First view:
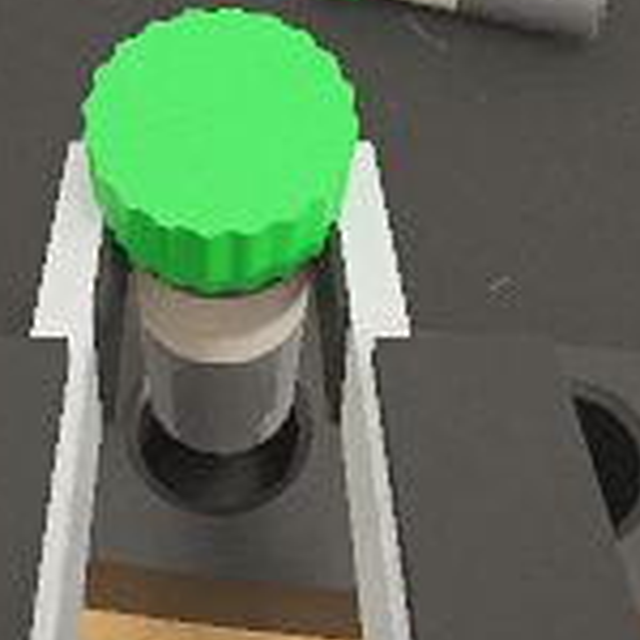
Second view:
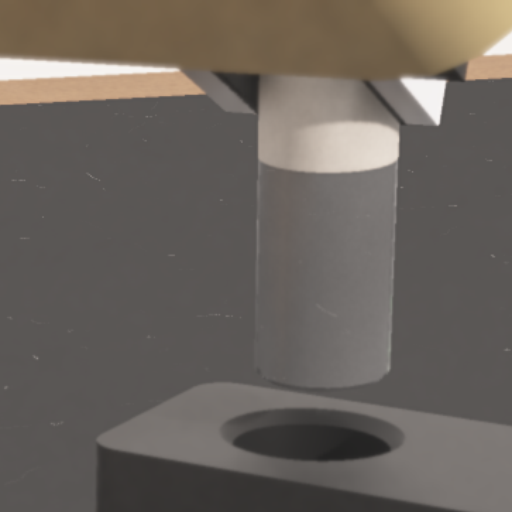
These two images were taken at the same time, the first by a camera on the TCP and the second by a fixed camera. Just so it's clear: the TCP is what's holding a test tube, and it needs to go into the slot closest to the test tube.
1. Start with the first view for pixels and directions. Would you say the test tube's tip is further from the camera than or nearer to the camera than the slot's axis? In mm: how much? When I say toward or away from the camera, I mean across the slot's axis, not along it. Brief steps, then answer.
The first view: tip at (221, 387), slot at (218, 426)
The second view: tip at (321, 372), slot at (311, 433)
Let g be the gap along the axis, d the offset away from the first view's camera, and s the offset to the right in the first view
s ≈ 0.5 mm
In the first view it looks 5.3 mm out along the axis: 0.39 g + 0.92 d = 5.3
In the second view it looks 9.1 mm out along the axis: 0.96 g + 0.28 d - 0.08 s = 9.1
Solving: g = 8.9 mm, d = 2.0 mm
Final answer: 2.0 mm further
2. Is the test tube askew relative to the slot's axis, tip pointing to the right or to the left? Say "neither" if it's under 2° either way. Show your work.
Tip at (221, 387)
50 mm back along its center line: (220, 207)
If it were straight, that would be at (221, 184)
The difference has a component of 1.2 px to the left
At about 9.81 px/mm, that's 1.2 / 9.81 = 0.1 mm
Its back end leans asin(0.1 / 50) = 0° that way
Final answer: neither
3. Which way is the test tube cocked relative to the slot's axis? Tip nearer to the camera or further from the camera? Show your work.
If it were straight, the test tube would be seen about 25° from end-on
It's seen about 21° from end-on
Its back end leans 25 - 21 = 4° nearer to the camera, so its tip points further from the camera
Final answer: further
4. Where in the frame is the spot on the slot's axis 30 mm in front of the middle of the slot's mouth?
(217, 331)
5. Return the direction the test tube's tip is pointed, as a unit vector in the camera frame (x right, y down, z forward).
[0.00, 0.51, 0.86]
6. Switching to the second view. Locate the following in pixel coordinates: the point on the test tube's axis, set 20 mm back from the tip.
(325, 242)
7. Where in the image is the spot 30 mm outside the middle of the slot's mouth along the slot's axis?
(320, 236)
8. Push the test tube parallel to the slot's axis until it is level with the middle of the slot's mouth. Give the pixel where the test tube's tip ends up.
(318, 430)
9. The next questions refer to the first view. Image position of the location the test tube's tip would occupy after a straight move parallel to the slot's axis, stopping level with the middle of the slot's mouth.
(221, 413)
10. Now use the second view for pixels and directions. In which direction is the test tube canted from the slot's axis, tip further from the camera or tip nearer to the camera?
further
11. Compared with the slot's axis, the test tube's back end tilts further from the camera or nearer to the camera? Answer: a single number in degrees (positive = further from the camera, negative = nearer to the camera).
-3
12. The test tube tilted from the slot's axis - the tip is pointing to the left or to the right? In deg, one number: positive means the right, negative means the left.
1
